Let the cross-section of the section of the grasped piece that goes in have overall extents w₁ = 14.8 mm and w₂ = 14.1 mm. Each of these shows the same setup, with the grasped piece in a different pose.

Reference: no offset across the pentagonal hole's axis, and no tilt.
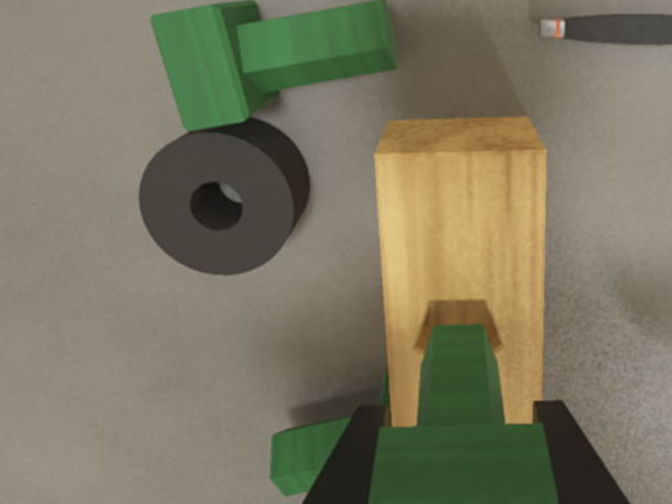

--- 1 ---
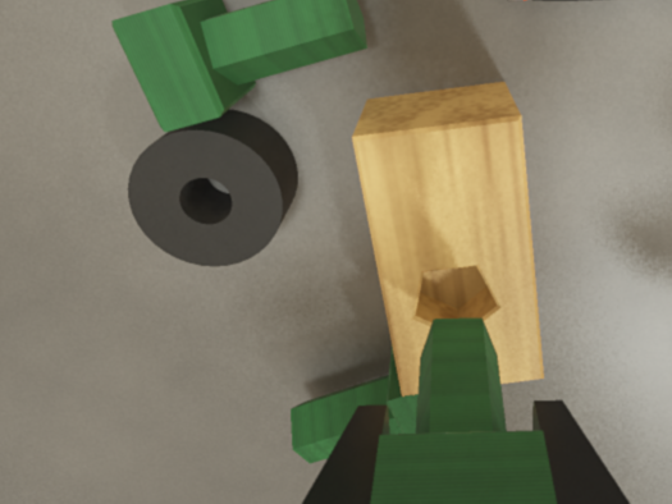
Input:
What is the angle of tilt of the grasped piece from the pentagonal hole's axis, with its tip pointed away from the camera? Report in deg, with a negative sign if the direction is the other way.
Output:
0
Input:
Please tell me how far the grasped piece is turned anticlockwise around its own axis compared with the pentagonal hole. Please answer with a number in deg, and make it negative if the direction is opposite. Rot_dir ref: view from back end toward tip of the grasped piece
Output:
-6
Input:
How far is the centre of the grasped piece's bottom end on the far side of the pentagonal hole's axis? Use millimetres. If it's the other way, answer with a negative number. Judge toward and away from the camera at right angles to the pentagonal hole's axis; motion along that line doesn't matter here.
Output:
+2.3
